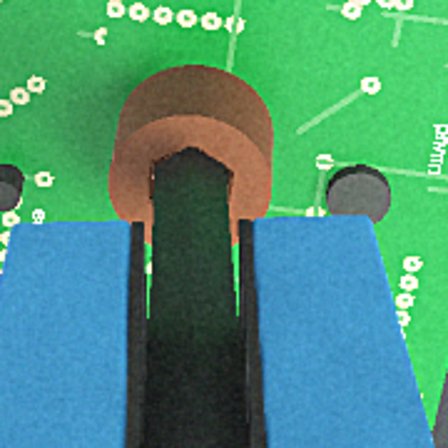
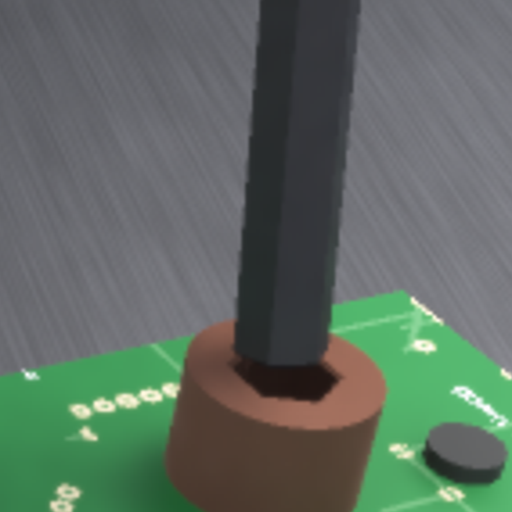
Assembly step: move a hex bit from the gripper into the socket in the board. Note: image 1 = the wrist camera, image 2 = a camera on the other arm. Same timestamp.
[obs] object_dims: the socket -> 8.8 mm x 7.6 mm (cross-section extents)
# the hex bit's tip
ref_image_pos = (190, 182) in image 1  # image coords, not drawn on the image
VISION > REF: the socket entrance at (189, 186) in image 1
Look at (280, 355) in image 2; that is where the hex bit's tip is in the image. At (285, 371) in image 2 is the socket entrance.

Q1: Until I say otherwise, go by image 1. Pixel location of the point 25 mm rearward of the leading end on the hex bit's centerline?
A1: (192, 275)

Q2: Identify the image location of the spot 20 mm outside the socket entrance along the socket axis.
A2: (177, 304)

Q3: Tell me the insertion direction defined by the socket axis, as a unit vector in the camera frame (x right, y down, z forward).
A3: [0.06, -0.52, 0.86]

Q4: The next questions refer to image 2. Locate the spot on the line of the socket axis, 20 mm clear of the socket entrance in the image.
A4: (337, 157)

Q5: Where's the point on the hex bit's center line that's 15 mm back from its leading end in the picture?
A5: (295, 179)

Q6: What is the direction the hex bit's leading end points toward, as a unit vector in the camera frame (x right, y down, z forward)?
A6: [0.00, 0.94, 0.34]

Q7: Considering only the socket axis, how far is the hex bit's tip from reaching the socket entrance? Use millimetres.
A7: 0.9 mm

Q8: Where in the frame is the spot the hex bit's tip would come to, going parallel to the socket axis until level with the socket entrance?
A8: (278, 364)

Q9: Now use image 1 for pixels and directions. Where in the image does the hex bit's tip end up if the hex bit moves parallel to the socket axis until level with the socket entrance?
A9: (190, 177)

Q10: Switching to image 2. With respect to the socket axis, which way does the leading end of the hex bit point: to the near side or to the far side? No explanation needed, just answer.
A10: Near side

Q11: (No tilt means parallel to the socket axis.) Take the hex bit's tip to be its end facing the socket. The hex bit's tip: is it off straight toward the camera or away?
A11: Toward, by 11°.

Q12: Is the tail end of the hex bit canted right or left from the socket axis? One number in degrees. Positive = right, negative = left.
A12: -8

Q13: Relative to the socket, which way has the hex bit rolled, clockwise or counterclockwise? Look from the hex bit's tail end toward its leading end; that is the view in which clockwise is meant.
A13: Counterclockwise

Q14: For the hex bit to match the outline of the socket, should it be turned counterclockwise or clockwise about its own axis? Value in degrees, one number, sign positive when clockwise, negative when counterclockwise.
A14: 8

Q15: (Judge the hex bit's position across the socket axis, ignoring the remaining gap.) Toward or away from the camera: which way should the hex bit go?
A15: Toward the camera

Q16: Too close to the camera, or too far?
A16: Too far.

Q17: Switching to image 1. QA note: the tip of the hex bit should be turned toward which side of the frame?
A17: Right

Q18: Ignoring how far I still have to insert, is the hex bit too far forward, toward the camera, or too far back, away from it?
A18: It's too far forward.

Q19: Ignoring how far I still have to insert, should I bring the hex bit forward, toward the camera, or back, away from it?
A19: I should bring it back.
